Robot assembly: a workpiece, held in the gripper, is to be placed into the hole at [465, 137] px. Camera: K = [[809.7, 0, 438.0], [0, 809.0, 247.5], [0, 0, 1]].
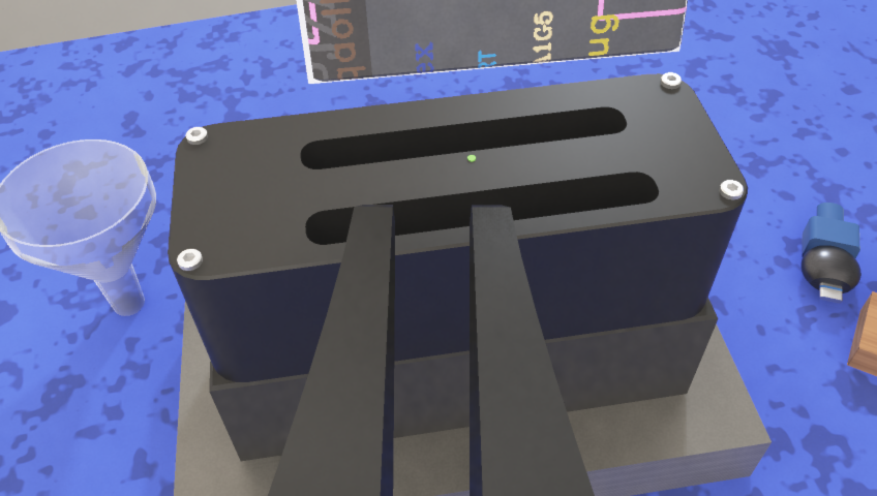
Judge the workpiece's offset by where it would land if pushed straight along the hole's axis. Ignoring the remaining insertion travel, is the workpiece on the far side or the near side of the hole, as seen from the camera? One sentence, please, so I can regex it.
It is on the near side.

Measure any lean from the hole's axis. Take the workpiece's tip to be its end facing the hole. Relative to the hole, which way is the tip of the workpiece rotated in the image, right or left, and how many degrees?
Right, 2 degrees

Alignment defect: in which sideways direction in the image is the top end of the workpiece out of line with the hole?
Left

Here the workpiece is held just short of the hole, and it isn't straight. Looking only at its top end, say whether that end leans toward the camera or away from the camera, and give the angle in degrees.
Away from the camera, 12°

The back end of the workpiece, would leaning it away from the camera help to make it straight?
No

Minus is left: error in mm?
6.8 mm
